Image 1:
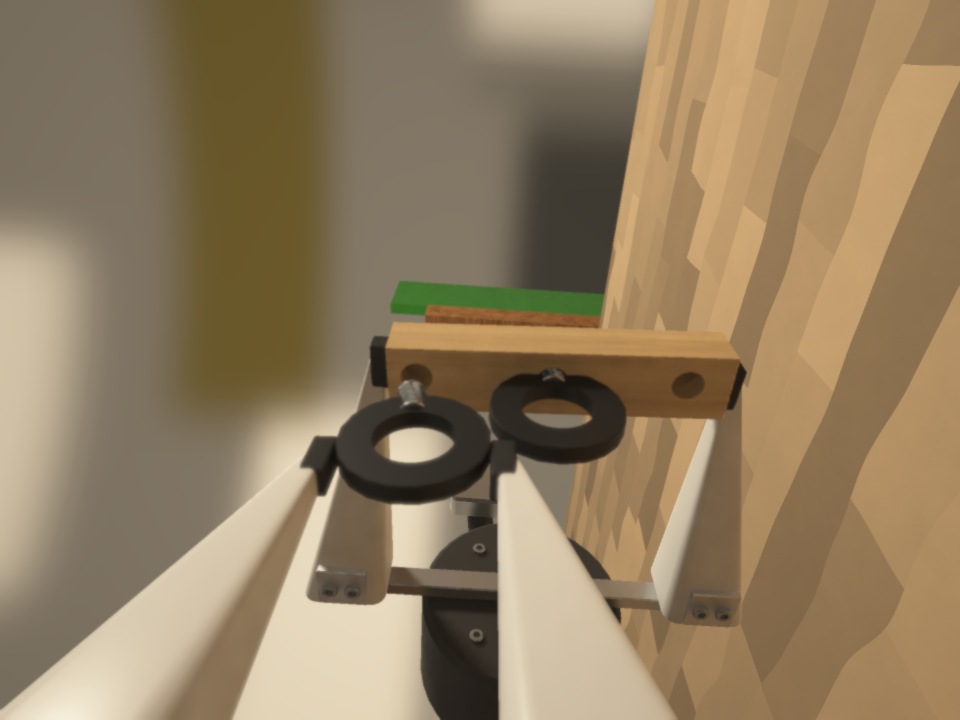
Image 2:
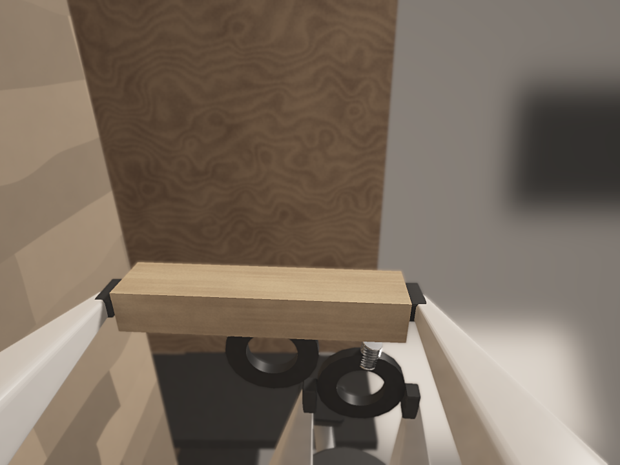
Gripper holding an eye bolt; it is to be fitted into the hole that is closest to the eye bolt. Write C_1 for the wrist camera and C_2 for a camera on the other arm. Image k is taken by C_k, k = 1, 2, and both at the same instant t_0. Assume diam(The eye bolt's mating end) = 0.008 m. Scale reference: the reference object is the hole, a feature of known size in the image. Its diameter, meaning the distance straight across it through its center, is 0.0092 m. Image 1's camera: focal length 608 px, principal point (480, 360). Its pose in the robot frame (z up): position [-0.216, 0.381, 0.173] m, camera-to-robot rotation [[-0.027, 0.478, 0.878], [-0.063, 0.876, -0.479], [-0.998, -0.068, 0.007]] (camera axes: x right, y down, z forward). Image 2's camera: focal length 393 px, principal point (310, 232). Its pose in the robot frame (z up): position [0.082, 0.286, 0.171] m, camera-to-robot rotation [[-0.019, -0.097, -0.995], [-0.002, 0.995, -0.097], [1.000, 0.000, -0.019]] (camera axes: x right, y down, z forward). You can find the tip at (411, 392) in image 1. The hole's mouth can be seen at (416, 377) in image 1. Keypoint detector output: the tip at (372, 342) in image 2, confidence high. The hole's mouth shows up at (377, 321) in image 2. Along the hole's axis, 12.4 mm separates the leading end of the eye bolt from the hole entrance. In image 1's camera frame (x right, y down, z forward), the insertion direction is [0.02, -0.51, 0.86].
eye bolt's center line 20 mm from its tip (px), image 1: (414, 437)
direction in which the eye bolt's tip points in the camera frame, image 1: [-0.12, -0.48, 0.87]
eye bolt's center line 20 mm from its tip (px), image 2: (361, 379)
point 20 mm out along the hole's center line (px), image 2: (372, 363)
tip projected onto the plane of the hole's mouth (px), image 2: (375, 315)
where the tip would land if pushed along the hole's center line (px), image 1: (417, 367)

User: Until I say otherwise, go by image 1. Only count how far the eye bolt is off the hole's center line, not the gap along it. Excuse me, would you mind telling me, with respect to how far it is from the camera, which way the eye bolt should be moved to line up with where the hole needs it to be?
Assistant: Farther from the camera

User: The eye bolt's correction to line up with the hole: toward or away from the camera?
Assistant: Away

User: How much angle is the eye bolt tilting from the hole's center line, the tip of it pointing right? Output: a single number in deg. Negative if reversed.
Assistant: -8

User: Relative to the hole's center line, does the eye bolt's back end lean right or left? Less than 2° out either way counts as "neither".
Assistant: right

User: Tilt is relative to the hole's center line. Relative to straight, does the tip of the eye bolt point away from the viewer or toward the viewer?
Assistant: away

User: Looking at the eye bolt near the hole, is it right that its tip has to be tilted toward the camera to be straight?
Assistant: Yes

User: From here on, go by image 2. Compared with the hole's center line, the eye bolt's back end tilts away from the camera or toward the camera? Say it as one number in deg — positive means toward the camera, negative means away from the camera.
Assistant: -1
